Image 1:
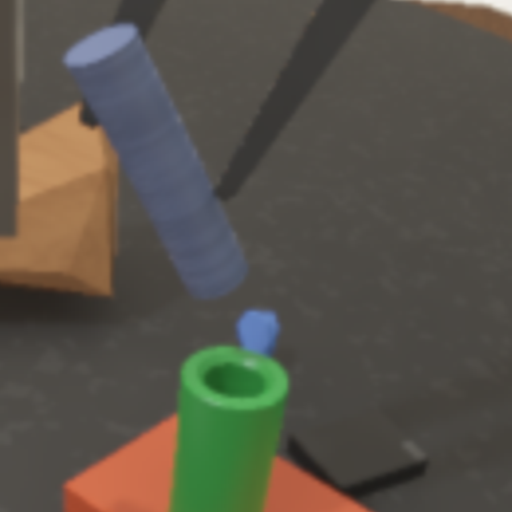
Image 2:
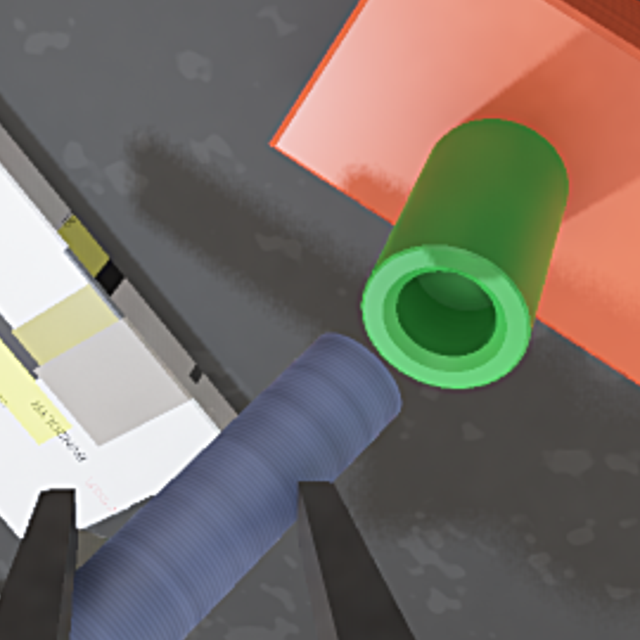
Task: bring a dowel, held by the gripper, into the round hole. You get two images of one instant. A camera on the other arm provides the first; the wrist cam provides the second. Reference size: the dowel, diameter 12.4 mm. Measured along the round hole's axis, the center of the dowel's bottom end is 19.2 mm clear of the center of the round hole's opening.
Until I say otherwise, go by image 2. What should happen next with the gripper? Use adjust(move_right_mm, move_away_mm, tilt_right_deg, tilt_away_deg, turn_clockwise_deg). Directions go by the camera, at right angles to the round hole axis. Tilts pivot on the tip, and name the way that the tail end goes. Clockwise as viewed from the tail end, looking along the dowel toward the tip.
adjust(6.9, 1.5, 19, -21, 0)
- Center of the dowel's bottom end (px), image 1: (216,276)
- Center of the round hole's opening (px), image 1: (235,375)
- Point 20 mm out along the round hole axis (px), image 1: (247,285)
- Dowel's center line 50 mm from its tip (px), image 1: (101,47)
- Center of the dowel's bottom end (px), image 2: (357,376)
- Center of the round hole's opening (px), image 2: (443,320)
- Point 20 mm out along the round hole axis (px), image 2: (408,414)
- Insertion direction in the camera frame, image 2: [0.37, -0.46, 0.80]
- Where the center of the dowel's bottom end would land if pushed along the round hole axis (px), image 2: (395,290)
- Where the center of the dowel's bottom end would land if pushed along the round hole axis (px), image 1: (207,360)

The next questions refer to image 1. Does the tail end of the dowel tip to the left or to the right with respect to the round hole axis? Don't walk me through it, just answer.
Left

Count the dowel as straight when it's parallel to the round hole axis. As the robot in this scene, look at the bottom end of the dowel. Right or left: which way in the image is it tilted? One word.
right

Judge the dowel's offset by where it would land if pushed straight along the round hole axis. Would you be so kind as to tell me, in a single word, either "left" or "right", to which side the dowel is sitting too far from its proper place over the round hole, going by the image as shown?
left
